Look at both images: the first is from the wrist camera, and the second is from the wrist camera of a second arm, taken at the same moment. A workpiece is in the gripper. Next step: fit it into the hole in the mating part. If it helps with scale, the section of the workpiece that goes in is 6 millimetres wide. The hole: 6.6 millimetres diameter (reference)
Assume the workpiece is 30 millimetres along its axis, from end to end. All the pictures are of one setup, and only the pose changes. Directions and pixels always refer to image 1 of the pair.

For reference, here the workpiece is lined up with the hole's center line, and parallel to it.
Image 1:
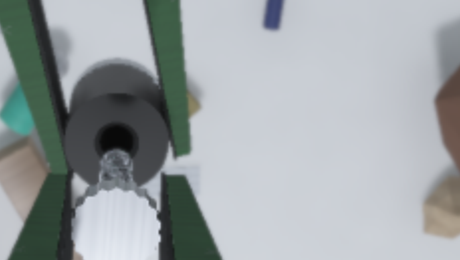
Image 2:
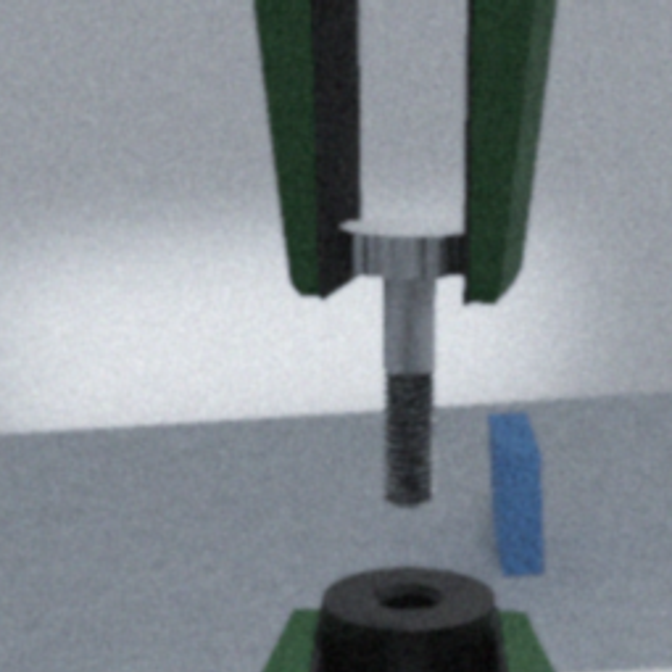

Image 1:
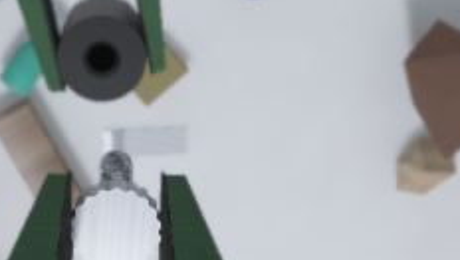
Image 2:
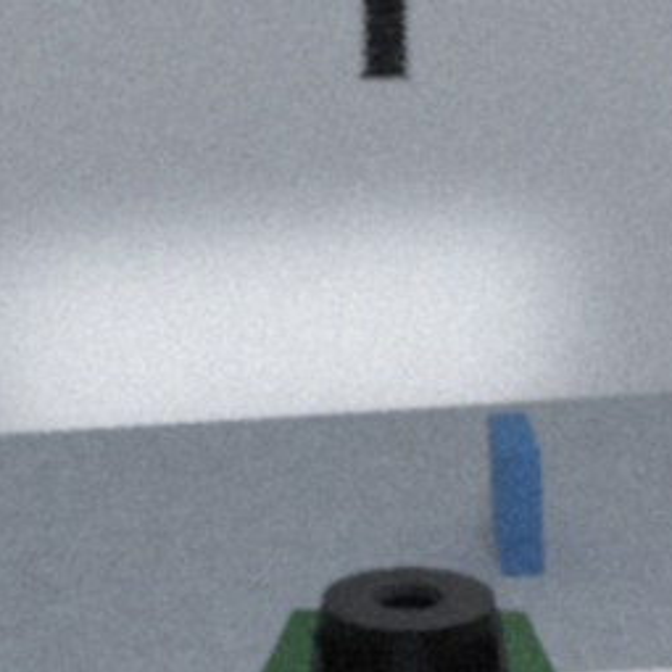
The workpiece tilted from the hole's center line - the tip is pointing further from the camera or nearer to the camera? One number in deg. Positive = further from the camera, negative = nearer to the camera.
0
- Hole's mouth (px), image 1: (101, 59)
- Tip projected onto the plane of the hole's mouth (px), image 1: (117, 79)

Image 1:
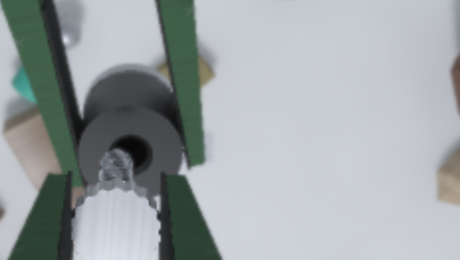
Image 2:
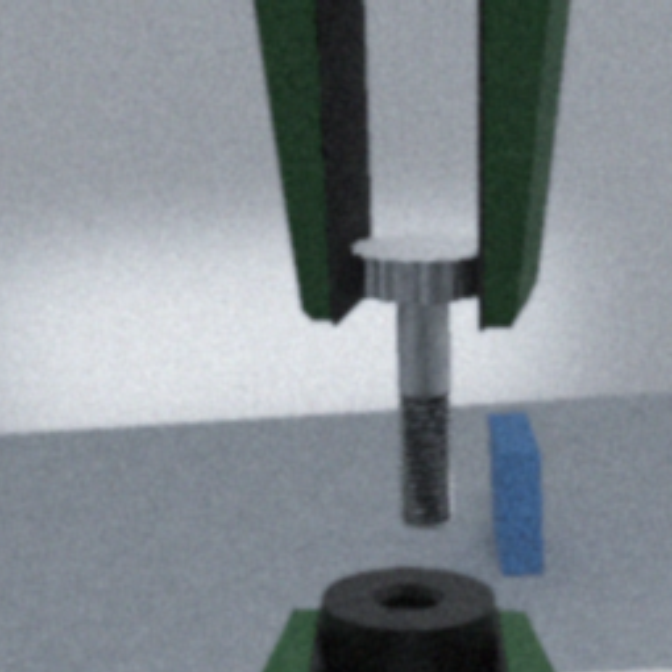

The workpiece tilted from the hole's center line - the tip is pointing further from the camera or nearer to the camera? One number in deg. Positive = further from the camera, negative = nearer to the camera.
3
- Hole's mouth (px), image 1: (130, 155)
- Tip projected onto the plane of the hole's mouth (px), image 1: (117, 142)

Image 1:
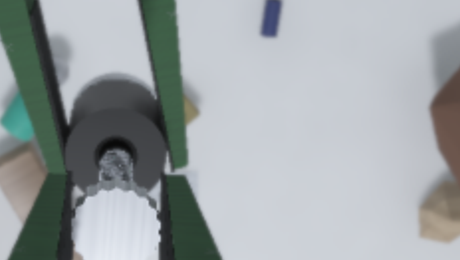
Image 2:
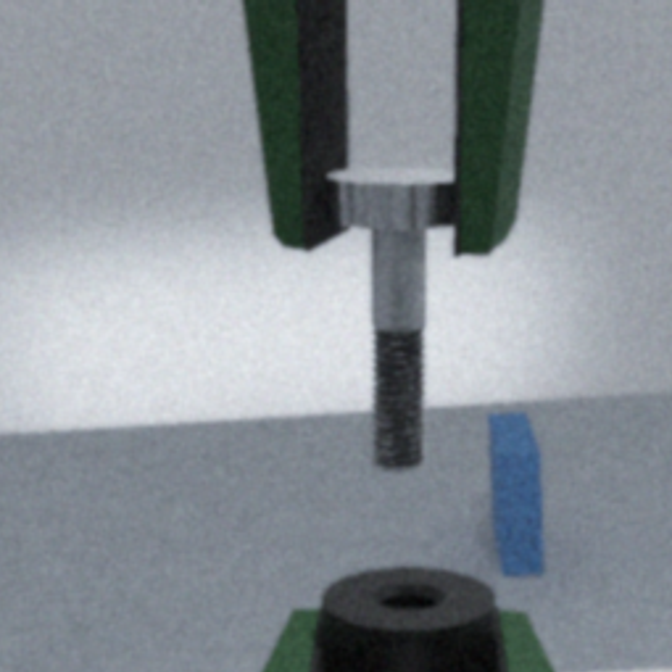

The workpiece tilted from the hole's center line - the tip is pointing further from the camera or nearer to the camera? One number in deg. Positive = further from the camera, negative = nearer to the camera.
0
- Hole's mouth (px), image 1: (115, 156)
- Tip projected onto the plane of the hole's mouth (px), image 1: (116, 134)
